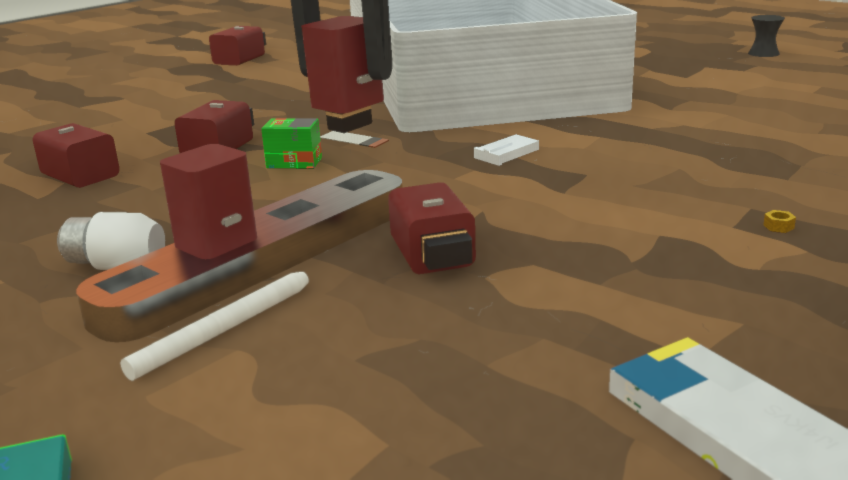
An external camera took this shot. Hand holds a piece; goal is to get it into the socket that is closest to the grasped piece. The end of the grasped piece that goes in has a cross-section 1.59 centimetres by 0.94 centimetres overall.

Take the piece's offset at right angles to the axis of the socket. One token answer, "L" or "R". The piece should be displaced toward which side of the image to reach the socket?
R
